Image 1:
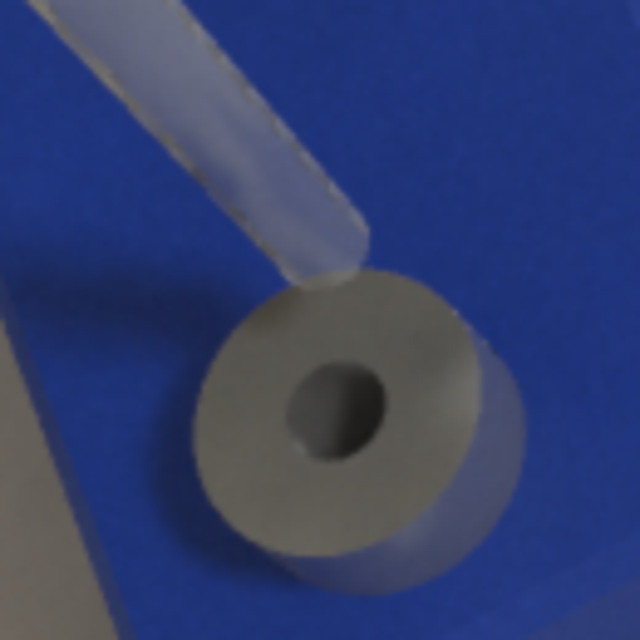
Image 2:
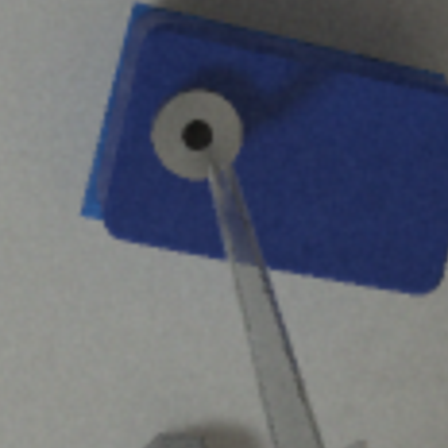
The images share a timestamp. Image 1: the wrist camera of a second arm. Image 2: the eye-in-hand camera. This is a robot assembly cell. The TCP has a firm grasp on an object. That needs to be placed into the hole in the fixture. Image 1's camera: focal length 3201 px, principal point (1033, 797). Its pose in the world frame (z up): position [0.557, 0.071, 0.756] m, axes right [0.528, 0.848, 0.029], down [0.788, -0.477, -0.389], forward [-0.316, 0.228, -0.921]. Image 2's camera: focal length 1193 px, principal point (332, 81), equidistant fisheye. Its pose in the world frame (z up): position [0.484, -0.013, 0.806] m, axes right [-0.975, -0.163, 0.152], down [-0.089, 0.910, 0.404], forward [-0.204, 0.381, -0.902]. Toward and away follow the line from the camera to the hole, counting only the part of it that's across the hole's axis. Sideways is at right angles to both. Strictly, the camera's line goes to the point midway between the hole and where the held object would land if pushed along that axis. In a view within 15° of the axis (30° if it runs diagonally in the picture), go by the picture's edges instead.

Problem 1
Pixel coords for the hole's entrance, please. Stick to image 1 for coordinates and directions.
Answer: (336, 410)
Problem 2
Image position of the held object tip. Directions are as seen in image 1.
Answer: (322, 245)
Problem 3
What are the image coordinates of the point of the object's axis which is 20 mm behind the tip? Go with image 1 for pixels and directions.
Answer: (173, 77)
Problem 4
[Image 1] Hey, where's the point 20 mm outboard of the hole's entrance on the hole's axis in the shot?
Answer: (164, 260)
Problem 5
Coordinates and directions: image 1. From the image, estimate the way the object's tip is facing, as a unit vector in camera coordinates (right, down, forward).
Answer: [0.15, 0.25, 0.96]
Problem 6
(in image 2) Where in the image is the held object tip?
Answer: (221, 172)
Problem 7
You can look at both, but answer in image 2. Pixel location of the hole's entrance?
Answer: (197, 135)
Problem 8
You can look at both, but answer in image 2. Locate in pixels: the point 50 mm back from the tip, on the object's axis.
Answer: (244, 256)
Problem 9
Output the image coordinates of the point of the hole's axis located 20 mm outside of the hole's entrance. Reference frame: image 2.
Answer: (211, 155)
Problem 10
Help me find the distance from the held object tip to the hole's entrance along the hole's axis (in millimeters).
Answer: 7.6 mm
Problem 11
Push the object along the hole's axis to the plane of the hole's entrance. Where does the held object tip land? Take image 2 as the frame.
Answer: (216, 164)
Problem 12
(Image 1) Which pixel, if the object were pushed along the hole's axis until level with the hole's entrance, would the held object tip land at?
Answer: (381, 302)
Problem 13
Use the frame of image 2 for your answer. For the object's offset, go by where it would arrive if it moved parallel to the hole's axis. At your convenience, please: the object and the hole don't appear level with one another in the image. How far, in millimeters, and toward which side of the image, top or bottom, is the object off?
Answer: Toward the bottom, 5.9 mm
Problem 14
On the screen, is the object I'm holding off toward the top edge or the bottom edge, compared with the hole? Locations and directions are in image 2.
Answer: bottom
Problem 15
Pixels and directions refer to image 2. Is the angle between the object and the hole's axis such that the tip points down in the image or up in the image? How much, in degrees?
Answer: up, 2 degrees
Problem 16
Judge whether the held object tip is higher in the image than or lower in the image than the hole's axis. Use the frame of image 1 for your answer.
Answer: higher
